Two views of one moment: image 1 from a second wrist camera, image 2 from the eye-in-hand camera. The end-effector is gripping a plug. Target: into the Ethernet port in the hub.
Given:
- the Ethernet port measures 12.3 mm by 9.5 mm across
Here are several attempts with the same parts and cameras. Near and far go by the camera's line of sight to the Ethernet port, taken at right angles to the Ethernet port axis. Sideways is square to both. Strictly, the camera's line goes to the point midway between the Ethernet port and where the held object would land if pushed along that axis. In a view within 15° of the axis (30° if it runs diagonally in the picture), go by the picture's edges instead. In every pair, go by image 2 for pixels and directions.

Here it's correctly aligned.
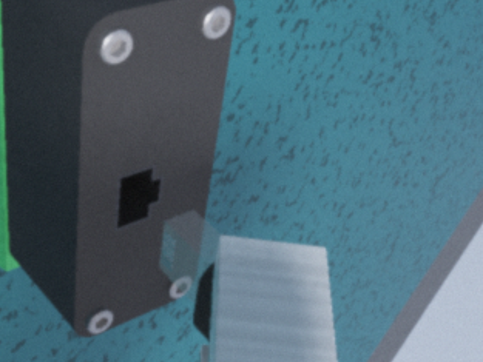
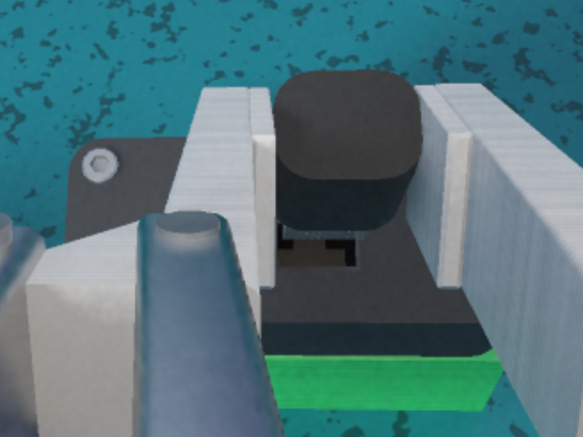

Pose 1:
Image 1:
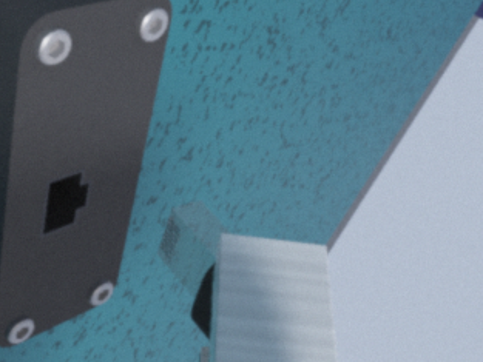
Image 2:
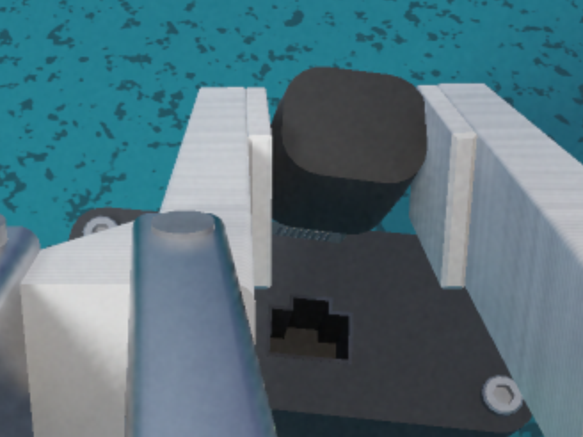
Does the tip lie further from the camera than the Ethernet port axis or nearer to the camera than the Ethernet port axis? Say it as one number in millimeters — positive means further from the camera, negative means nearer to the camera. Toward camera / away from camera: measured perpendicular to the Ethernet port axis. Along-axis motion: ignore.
10

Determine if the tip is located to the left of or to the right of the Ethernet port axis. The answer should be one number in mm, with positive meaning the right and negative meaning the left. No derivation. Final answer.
-6
